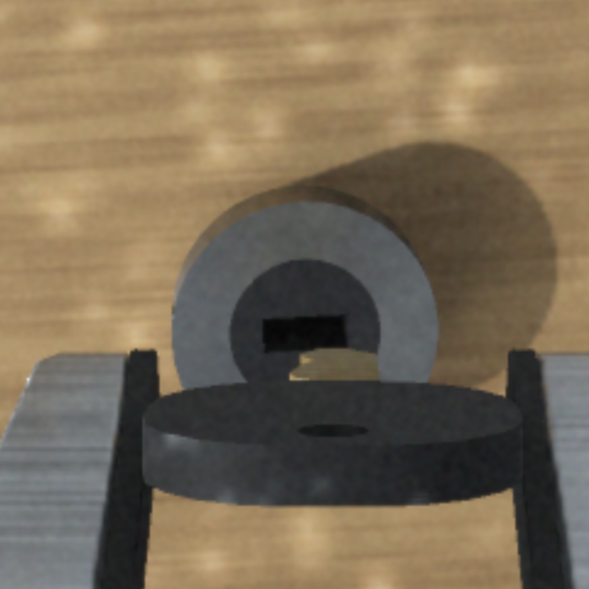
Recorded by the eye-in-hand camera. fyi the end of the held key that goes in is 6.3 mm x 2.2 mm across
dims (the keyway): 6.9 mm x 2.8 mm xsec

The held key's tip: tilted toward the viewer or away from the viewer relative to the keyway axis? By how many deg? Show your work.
Tip at (332, 363)
30 mm back along its center line: (332, 439)
If it were straight, that would be at (367, 523)
The difference has a component of 85.9 px toward the viewer
At about 16.53 px/mm, that's 85.9 / 16.53 = 5.2 mm
Its back end leans asin(5.2 / 30) = 10° that way, so its tip points away from the viewer
Answer: 10° away
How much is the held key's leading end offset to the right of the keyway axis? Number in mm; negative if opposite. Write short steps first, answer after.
Tip at (332, 363), keyway at (305, 333)
Gap along the axis ≈ 13.1 mm
Pushed straight in, it lands at (322, 312)
Its miss has a component of 20.5 px to the right
Scale that way ≈ 12.38 px/mm
Offset = 20.5 / 12.38 = 1.7 mm
Answer: +1.7
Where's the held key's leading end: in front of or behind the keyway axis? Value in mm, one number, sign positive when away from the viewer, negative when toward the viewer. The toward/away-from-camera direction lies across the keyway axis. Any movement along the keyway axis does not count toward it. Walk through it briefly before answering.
Tip at (332, 363), keyway at (305, 333)
Gap along the axis ≈ 13.1 mm
Pushed straight in, it lands at (322, 312)
Its miss has a component of 16.7 px toward the viewer
Scale that way ≈ 12.1 px/mm
Offset = 16.7 / 12.1 = 1.4 mm
Answer: -1.4
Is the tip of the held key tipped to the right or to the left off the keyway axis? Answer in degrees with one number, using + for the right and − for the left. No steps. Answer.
+2
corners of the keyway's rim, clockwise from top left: (262, 318), (346, 314), (348, 348), (263, 352)
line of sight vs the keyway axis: 17°
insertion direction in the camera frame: [-0.07, -0.07, 1.00]
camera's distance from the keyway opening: 16.1 cm
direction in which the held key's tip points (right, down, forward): [0.00, 0.09, 1.00]
